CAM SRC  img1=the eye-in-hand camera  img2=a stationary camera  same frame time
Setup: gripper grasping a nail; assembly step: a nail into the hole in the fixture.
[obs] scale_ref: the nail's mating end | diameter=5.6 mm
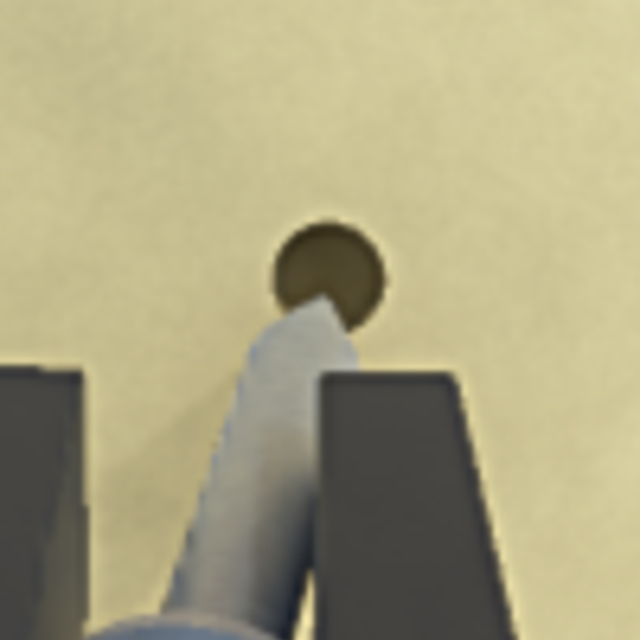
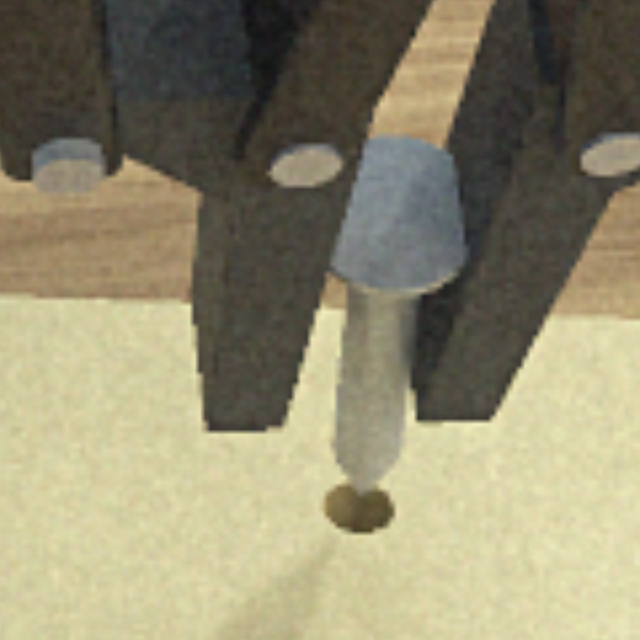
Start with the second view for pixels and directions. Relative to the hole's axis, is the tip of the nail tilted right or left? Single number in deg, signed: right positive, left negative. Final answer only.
1
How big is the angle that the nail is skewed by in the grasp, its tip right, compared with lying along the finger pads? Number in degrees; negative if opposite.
6
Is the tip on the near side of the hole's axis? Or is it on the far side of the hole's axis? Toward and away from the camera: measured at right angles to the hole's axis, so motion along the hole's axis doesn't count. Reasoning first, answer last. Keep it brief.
Tip at (361,490), hole at (358,507)
Gap along the axis ≈ 3.2 mm
Pushed straight in, it lands at (357,517)
Its miss has a component of 10.6 px to the near side
Scale that way ≈ 8.59 px/mm
Offset = 10.6 / 8.59 = 1.2 mm
Answer: near side
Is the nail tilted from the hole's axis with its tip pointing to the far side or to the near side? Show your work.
Tip at (361,490)
30 mm back along its center line: (381,318)
If it were straight, that would be at (402,208)
The difference has a component of 92.9 px to the near side
At about 8.9 px/mm, that's 92.9 / 8.9 = 10.4 mm
Its rear end leans asin(10.4 / 30) = 20° that way, so its tip points to the far side
Answer: far side
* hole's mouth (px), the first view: (328,278)
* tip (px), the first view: (322,304)
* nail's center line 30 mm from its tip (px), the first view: (242,574)
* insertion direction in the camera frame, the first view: [-0.04, -0.05, 1.00]
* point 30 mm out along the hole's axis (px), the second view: (399,230)
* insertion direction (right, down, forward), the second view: [-0.05, 0.64, 0.76]
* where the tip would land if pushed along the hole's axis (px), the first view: (322,301)
